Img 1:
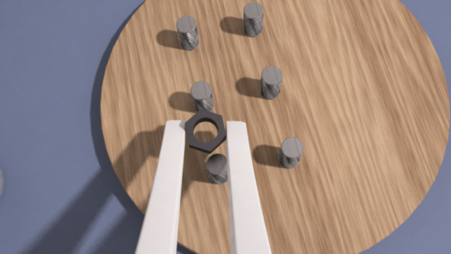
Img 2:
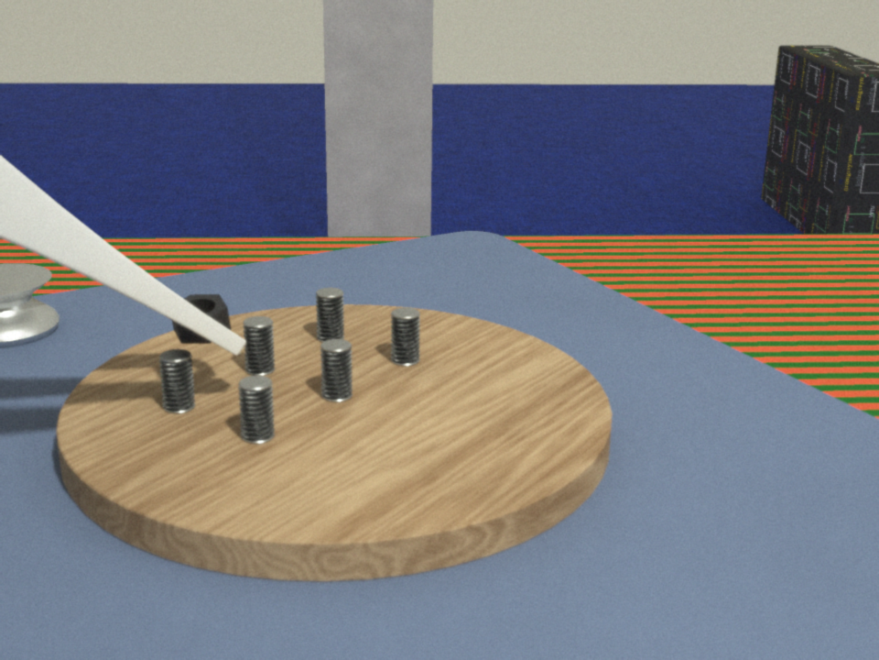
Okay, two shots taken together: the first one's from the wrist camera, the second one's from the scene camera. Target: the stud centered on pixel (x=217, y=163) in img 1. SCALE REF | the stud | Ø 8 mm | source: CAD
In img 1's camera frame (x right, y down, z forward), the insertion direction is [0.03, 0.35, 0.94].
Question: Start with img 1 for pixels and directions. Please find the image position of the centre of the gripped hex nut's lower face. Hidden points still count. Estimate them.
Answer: [205, 133]
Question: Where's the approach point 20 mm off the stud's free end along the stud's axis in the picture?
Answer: [214, 145]
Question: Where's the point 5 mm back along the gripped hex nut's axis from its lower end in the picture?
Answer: [205, 130]
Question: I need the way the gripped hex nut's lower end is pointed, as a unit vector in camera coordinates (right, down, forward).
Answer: [-0.04, 0.19, 0.98]
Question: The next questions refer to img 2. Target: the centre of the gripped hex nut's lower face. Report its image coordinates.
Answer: [202, 330]
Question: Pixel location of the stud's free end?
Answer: [175, 354]
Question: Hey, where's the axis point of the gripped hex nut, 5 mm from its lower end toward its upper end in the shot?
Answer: [199, 313]
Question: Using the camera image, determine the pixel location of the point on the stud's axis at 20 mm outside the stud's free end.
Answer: [169, 276]
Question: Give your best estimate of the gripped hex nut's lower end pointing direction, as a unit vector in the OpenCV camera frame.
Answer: [0.06, 0.86, 0.51]
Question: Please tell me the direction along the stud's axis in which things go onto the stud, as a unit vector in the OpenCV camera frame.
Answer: [-0.01, 0.93, 0.36]
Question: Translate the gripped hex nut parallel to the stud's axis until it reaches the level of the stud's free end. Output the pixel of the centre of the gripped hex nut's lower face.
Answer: [203, 339]
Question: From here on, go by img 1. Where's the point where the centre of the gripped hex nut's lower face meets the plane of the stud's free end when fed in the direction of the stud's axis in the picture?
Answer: [206, 135]
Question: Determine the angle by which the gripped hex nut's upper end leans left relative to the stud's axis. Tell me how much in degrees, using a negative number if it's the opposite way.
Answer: -2.4
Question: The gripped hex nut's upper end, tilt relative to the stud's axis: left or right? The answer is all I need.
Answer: Right
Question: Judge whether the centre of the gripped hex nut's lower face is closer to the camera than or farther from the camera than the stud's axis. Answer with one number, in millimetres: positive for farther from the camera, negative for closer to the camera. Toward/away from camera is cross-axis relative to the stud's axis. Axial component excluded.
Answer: 10.8
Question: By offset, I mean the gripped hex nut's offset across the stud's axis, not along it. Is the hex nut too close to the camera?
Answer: No.
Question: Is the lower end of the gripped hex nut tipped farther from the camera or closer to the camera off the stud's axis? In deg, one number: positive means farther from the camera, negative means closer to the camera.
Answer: 9.8
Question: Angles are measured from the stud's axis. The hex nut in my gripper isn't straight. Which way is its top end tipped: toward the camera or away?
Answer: Toward the camera.
